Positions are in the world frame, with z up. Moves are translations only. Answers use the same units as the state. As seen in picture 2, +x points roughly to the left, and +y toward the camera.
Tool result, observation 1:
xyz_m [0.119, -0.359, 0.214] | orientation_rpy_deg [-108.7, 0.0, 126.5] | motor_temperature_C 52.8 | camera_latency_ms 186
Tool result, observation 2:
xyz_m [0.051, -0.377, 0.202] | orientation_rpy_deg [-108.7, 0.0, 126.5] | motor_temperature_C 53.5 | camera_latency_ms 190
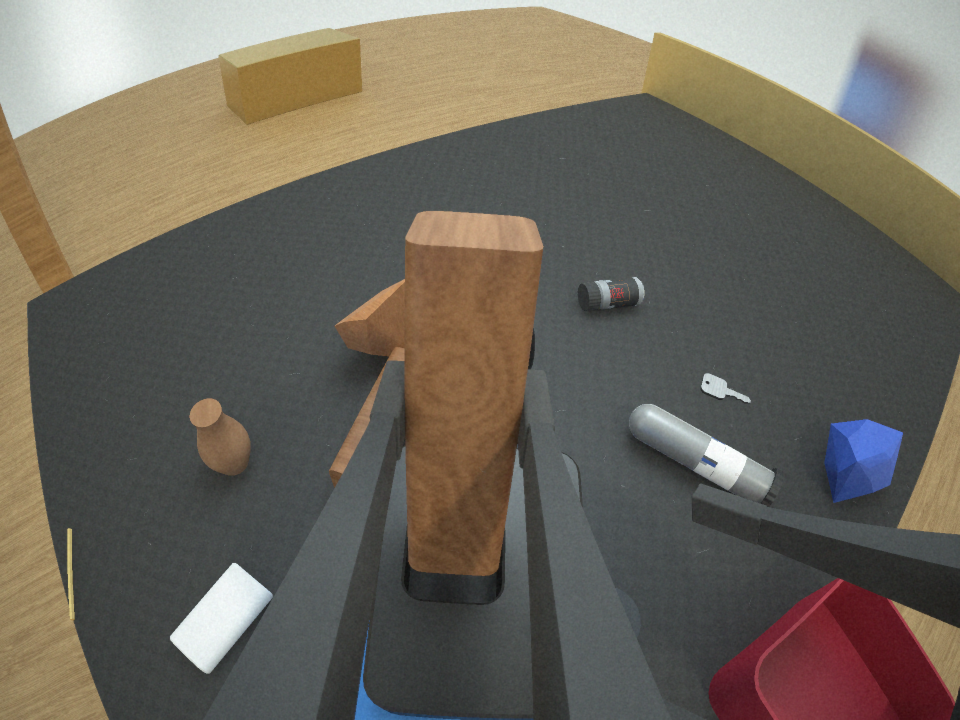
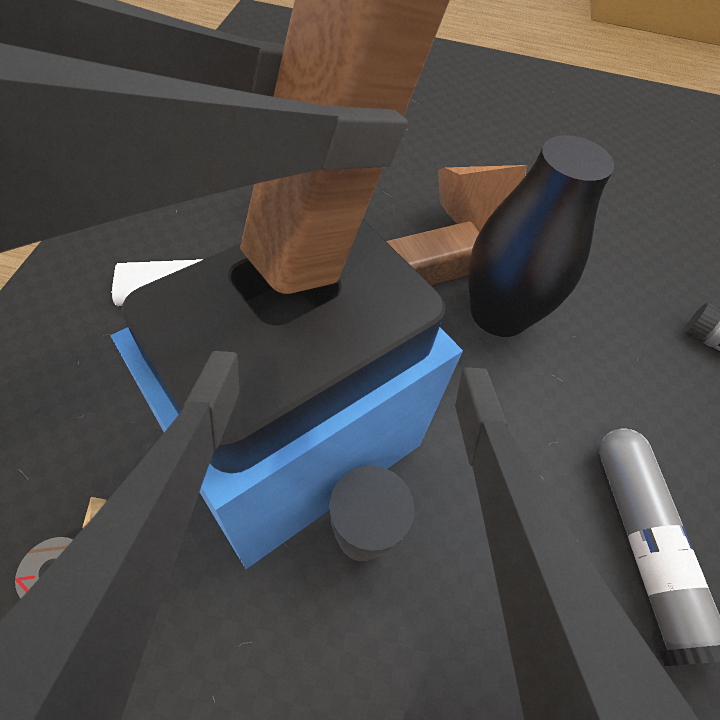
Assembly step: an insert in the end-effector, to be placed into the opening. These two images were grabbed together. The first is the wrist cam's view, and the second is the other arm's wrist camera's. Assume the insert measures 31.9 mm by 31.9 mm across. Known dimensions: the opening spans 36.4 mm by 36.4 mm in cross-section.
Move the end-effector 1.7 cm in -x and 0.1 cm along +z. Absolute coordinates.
[0.034, -0.377, 0.203]
